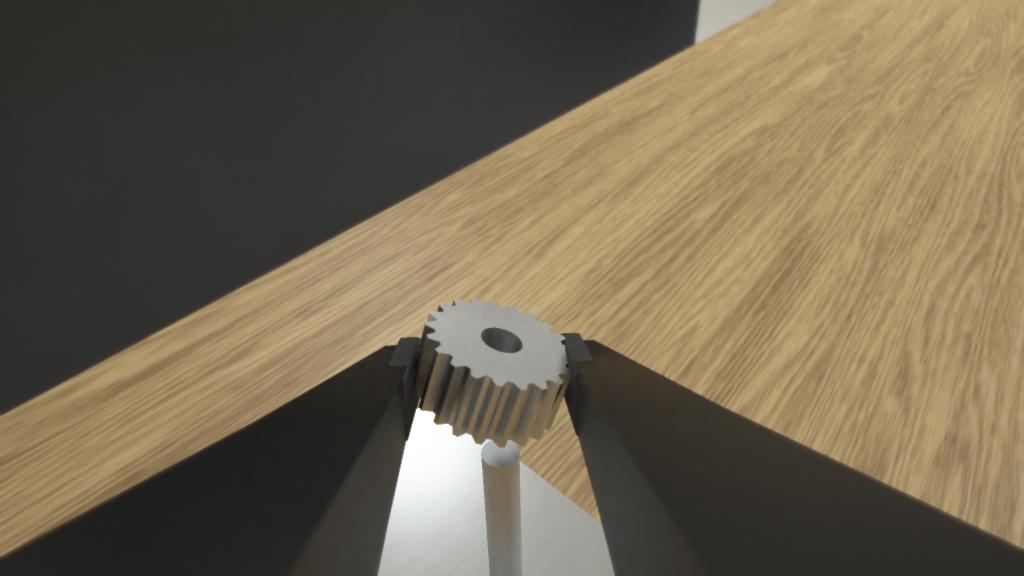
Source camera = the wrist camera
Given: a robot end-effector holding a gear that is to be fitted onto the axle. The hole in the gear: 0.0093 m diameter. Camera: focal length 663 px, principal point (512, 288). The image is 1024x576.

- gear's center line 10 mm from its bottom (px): (495, 358)
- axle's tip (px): (500, 452)
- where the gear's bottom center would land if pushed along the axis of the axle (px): (486, 446)
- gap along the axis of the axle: 16 mm
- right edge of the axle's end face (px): (519, 451)
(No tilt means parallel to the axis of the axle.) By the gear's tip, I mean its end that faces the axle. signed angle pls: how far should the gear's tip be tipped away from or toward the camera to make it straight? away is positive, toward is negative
+6°
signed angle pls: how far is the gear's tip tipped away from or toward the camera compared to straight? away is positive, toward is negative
-6°
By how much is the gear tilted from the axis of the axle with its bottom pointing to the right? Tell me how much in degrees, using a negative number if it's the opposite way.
-18
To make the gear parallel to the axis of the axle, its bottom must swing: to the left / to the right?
right
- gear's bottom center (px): (483, 394)
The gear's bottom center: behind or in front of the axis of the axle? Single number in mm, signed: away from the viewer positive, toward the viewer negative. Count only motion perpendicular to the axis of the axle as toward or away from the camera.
2
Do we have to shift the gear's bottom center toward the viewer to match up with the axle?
yes
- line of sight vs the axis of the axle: 42 degrees
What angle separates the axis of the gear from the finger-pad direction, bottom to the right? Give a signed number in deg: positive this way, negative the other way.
-17
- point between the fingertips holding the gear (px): (490, 361)
